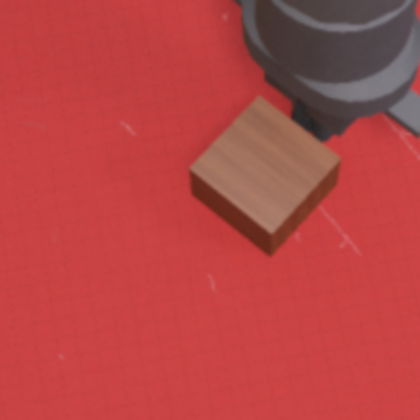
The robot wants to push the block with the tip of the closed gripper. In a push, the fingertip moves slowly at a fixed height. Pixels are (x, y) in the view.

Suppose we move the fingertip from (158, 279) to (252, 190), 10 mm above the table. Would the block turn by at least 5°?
No.
